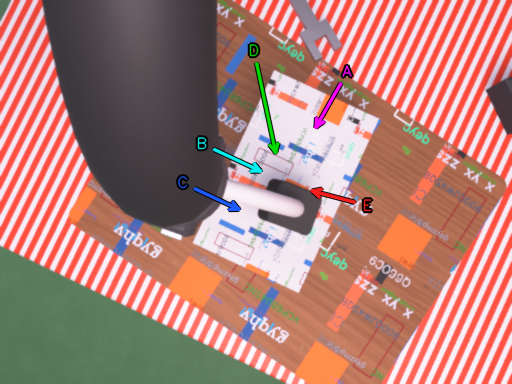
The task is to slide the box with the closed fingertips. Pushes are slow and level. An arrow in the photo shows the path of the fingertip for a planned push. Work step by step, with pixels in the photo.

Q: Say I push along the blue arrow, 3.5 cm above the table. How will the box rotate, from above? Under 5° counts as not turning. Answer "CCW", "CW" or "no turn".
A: Center of mass: (284, 183)
Path: (195, 188) to (238, 209)
Looking along the push, its line passes 4.0 cm right of the center of mass.
Pushing on the right turns it counterclockwise.
Answer: CCW
